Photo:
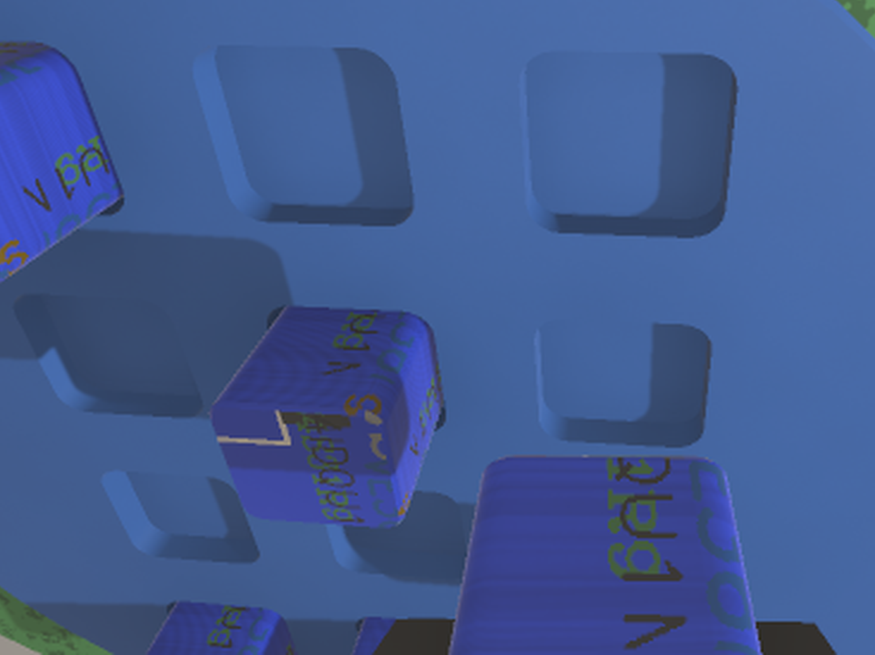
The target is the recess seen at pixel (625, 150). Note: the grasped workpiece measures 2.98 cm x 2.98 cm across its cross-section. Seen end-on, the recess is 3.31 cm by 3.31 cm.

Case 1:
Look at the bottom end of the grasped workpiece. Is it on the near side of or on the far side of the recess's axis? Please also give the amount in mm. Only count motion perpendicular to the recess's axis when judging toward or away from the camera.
36.8 mm to the far side

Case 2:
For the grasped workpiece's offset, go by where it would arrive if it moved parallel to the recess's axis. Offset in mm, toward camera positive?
-36.8 mm

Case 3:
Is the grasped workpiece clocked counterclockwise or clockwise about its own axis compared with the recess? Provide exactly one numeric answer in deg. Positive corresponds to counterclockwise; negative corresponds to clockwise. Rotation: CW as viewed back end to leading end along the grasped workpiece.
0

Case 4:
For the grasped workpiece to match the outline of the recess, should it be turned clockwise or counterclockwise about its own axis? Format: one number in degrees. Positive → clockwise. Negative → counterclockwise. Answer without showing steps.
0

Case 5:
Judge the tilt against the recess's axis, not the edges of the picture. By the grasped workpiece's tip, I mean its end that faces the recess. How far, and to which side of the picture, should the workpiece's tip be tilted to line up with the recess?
3° to the right

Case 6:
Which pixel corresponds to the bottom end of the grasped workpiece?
(604, 529)

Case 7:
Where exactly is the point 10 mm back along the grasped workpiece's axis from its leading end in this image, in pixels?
(604, 625)

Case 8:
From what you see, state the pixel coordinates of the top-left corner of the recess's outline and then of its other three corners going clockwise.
(516, 50), (741, 54), (722, 239), (527, 231)

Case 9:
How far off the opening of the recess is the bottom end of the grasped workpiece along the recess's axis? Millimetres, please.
34.3 mm

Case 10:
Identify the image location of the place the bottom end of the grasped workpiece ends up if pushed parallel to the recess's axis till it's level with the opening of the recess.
(613, 325)
